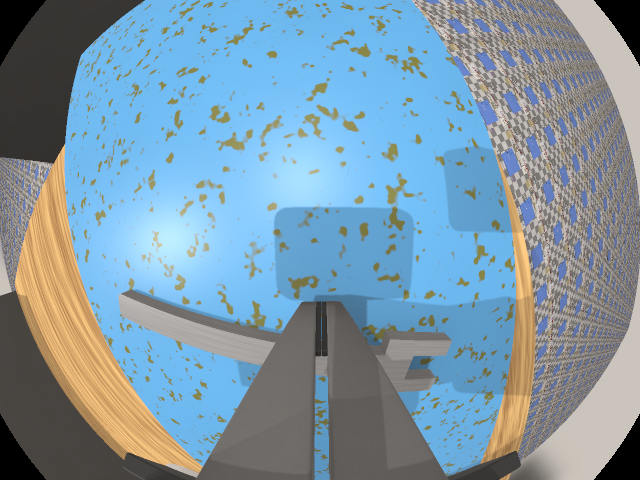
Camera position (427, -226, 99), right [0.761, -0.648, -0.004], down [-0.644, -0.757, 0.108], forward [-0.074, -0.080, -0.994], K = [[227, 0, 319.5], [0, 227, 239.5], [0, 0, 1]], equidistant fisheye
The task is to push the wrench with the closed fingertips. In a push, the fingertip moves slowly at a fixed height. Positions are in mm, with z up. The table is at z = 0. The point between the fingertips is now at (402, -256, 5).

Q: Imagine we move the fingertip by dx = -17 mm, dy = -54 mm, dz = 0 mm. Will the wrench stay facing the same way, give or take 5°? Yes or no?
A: No

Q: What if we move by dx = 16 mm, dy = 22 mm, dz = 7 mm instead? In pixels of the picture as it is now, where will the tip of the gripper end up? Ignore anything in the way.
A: (316, 247)

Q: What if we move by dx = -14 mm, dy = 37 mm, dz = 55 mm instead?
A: (168, 305)
